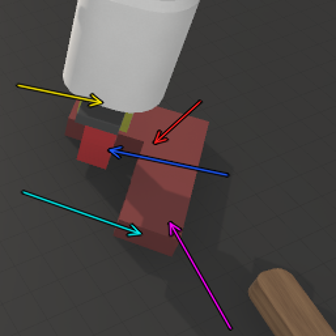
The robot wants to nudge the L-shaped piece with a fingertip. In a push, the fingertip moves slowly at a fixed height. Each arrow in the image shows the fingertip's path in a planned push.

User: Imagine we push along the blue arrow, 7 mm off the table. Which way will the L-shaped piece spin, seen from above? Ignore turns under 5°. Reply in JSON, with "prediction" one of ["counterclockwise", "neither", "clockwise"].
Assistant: {"prediction": "neither"}

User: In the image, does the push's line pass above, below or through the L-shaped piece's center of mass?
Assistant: Through it

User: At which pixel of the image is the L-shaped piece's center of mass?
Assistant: (144, 156)

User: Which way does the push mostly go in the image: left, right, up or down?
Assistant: left

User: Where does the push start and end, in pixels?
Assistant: From (227, 175) to (110, 150)
